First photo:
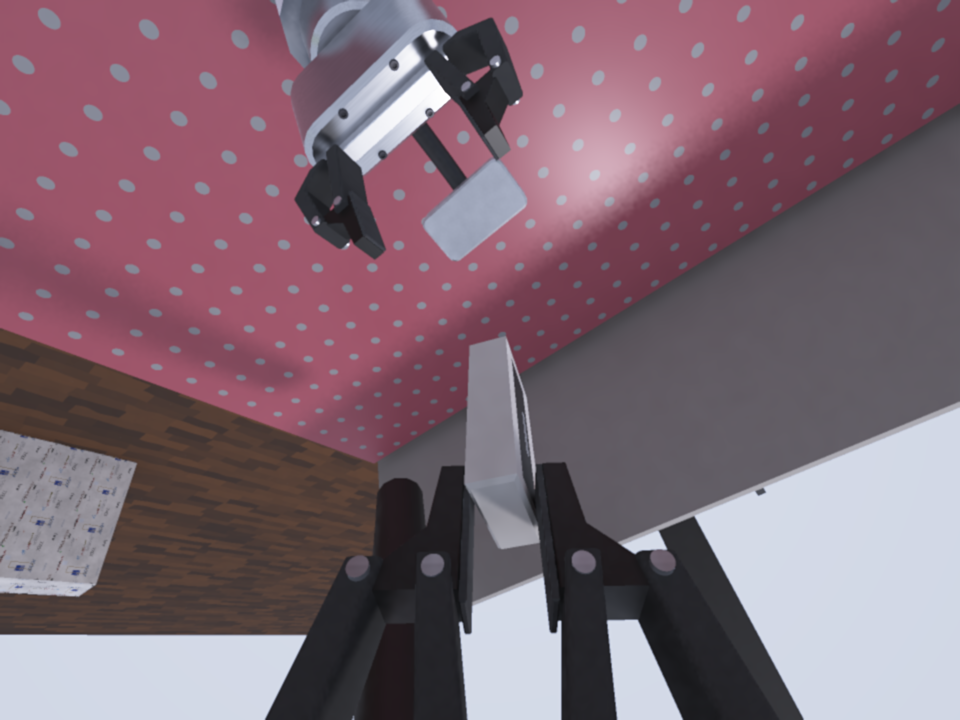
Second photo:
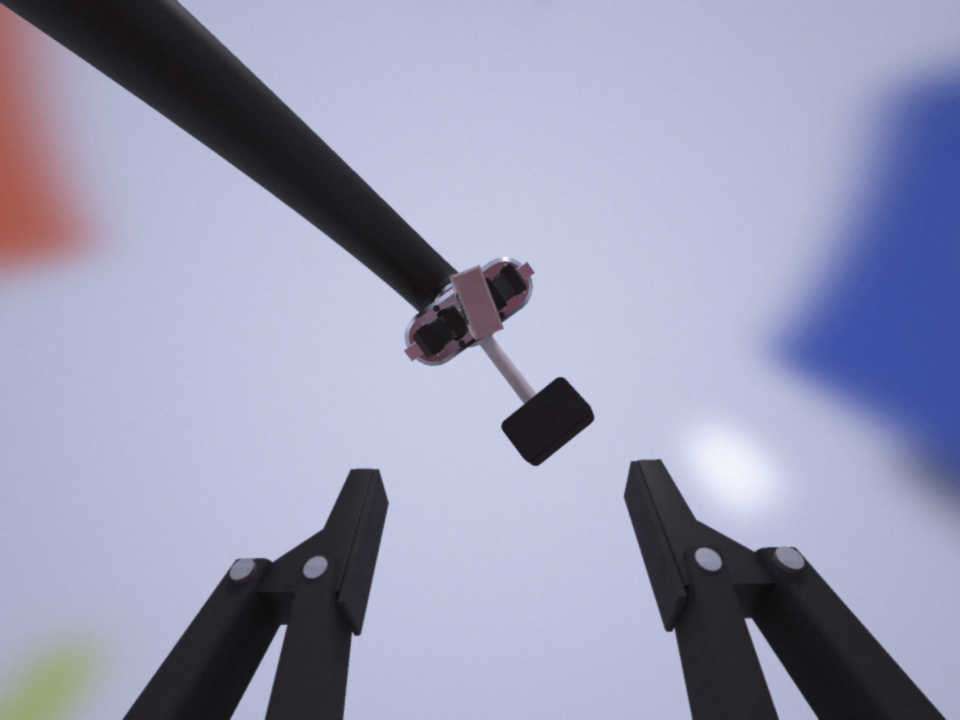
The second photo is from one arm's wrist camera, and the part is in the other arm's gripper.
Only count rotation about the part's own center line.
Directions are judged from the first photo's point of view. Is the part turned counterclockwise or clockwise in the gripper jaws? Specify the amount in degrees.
14° counterclockwise
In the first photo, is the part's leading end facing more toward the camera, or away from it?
Away
